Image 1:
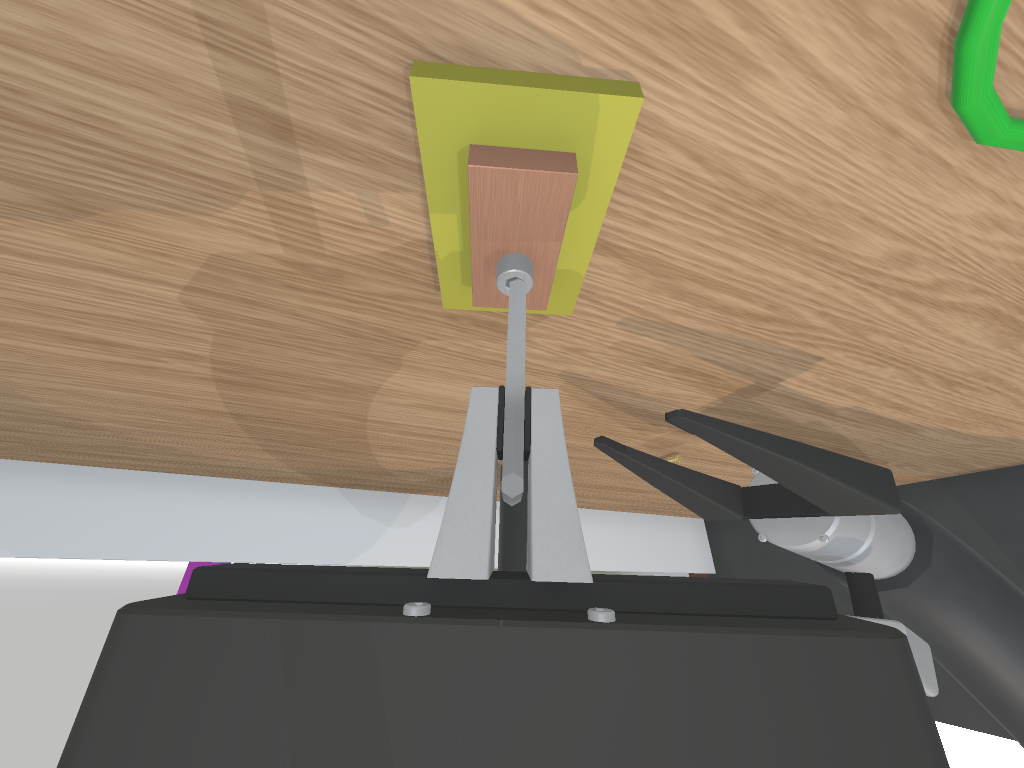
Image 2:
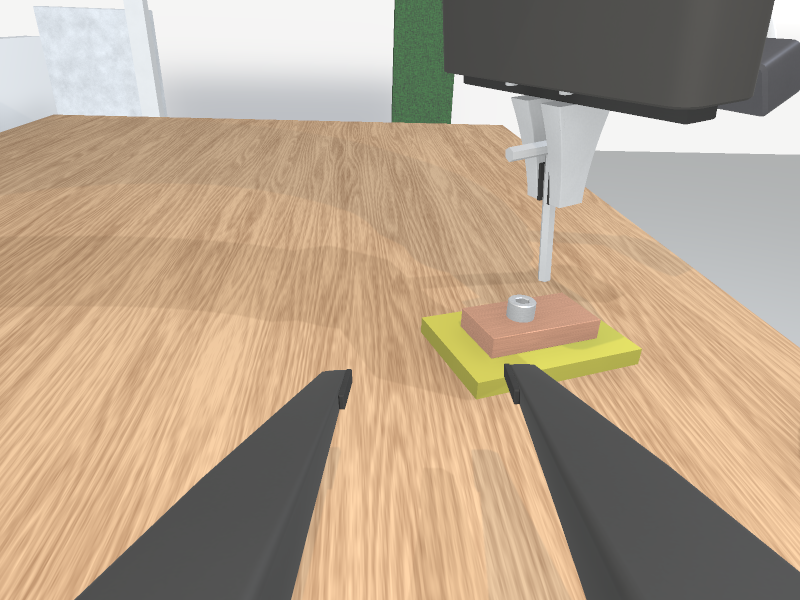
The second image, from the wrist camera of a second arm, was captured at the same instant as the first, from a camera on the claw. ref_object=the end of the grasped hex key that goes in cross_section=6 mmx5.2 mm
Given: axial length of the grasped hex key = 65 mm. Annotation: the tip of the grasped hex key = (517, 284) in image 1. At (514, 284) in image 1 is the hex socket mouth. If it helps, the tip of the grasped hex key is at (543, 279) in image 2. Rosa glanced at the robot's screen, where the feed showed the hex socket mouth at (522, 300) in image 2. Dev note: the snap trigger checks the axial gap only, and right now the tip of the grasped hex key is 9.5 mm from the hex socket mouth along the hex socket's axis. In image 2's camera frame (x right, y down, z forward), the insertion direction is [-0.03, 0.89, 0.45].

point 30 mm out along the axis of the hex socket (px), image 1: (513, 356)
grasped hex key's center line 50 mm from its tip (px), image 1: (513, 440)
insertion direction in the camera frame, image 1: [0.01, -0.88, 0.47]
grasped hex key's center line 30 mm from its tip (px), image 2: (548, 218)
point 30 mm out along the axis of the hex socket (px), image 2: (531, 240)
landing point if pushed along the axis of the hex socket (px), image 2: (540, 297)
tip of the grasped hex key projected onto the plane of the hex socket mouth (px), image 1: (518, 262)
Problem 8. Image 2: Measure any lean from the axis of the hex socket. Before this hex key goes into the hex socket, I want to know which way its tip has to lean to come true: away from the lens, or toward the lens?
Toward the lens
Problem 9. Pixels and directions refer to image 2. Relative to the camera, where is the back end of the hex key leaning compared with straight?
Toward the camera
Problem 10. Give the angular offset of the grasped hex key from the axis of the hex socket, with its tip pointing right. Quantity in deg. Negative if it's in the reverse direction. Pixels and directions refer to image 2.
+4.9
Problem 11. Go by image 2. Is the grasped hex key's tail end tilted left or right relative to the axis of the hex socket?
left
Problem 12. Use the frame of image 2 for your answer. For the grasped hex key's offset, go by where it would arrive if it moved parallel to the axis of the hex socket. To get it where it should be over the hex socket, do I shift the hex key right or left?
left
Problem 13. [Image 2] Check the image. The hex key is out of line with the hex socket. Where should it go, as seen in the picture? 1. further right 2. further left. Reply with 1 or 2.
2
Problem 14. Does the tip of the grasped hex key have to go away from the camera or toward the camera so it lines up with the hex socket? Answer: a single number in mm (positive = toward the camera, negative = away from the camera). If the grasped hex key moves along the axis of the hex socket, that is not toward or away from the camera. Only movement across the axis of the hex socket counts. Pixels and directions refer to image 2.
+6
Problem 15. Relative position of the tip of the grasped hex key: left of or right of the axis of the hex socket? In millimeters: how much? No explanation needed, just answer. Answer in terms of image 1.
right, 1 mm
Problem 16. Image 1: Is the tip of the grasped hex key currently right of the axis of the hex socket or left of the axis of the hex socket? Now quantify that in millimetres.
right, 1 mm
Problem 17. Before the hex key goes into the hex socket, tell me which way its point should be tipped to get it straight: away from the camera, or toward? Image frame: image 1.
Away
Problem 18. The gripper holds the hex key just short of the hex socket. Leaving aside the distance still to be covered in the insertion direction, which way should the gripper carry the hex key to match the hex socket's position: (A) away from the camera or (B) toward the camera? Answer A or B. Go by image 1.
A
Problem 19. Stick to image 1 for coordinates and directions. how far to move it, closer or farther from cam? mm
farther, 10 mm
